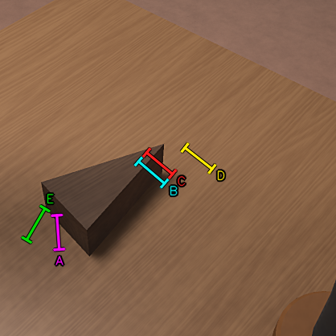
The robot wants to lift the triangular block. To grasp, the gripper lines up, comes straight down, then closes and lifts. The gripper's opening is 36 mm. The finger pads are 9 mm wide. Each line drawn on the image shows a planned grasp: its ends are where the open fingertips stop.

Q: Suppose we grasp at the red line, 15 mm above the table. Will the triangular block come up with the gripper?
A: Yes
